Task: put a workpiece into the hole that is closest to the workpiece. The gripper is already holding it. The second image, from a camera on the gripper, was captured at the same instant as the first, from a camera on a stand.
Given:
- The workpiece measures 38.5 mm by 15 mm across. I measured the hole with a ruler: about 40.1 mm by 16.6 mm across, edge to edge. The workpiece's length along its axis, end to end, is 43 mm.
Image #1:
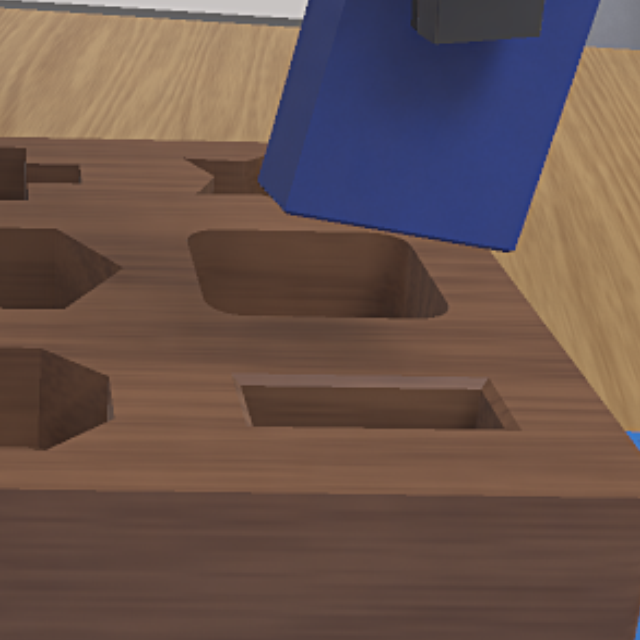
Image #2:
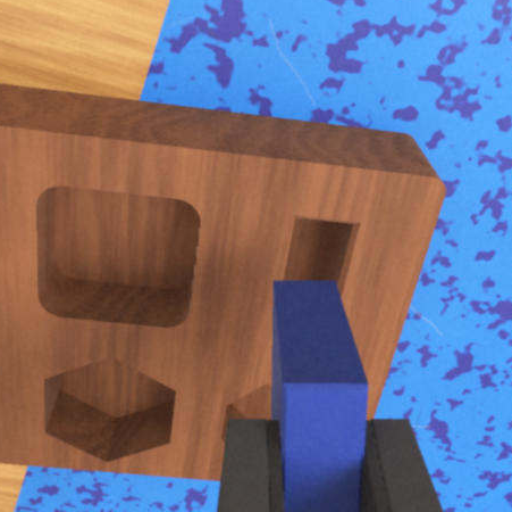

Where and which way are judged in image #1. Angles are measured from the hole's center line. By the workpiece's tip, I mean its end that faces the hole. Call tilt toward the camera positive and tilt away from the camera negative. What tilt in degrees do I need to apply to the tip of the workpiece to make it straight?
-5°
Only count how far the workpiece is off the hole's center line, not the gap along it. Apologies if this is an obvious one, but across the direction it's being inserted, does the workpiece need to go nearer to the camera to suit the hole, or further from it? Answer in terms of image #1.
nearer
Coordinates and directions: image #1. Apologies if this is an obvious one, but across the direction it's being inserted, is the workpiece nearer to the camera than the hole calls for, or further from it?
further
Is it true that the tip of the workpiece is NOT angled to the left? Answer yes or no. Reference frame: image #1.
no
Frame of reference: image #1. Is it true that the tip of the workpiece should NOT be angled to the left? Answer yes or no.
yes
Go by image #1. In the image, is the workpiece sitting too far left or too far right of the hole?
Left
